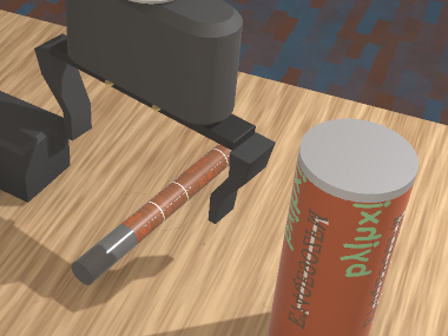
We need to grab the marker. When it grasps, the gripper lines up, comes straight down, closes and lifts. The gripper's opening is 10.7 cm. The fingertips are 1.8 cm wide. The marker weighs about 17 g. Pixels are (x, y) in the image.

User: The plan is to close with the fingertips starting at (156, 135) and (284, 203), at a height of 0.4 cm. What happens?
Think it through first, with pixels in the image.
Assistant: Way in: clear.
The fingers overlap it by 1.2 cm from their tips.
Width at the pads: 1.5 cm
Once gripped, the pads press on it head-on.
Weight: about 17 g
Center of mass: (157, 209), 6.4 cm horizontally from the middle of where it's gripped
The pads can hold that.
Answer: It's held firmly, and lifts cleanly.
